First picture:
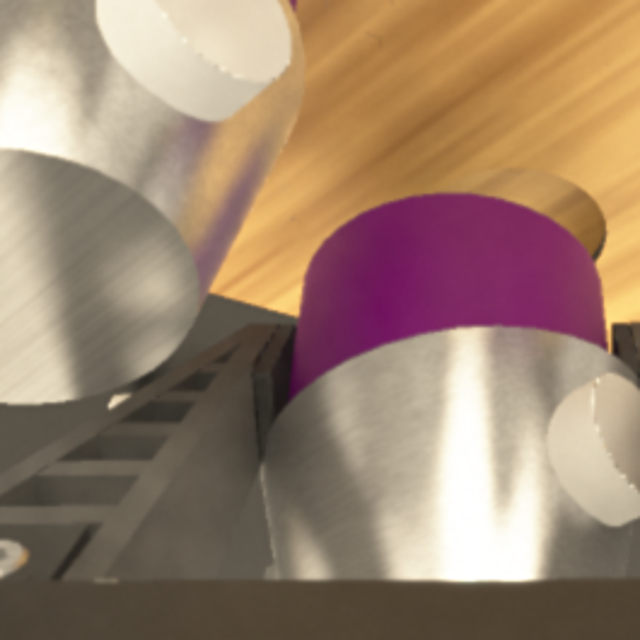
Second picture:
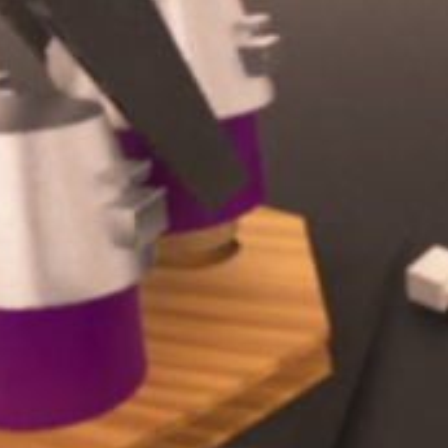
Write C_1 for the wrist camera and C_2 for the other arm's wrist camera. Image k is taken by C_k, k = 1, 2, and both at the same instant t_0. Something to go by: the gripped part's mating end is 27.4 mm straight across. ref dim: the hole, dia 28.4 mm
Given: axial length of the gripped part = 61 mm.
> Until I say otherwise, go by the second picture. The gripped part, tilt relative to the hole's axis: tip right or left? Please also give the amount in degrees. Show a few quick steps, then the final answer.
Tip at [186, 234]
10 mm back along its center line: [180, 197]
If it were straight, that would be at [183, 196]
The difference has a component of 2.7 px left
At about 4.06 px/mm, that's 2.7 / 4.06 = 0.7 mm
Its rear end leans asin(0.7 / 10) = 4° that way, so its tip points right
So: 4 degrees right

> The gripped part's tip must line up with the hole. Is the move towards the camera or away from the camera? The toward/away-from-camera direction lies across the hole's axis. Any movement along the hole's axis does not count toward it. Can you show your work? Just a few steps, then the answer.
The second picture: tip at [186, 234], hole at [186, 249]
The first picture: tip at [453, 262], hole at [511, 237]
Let g be the gap along the axis, d the offset away from the second picture's camera, and s the offset to the right in the second picture
s ≈ 0.3 mm
In the second picture it looks 3.6 mm out along the axis: 0.93 g + 0.38 d = 3.6
In the first picture it looks -8.4 mm across the axis (right is positive): 0.93 d - 0.37 s = -8.4
Solving: g = 7.5 mm, d = -8.9 mm
So: Away

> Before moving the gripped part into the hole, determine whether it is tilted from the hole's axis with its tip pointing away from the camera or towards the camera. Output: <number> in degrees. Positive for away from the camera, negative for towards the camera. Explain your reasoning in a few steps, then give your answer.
If it were straight, the gripped part would be seen about 69° from end-on
It's seen about 69° from end-on
Its rear end leans 69 - 69 = 0°
So: 0
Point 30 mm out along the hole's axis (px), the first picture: [513, 403]
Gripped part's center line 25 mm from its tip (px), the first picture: [452, 399]
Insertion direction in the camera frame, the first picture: [0.00, -0.80, 0.60]
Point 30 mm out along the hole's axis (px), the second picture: [177, 138]
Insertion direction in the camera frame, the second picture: [0.03, 0.98, 0.19]
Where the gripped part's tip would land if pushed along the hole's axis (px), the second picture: [189, 262]
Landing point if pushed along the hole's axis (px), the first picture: [454, 223]

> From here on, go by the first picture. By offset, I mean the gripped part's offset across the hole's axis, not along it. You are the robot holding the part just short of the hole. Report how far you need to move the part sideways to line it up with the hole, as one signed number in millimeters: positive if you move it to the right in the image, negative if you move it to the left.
+8.5 mm

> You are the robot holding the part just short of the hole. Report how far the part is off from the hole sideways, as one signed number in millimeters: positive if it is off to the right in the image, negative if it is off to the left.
-8.5 mm
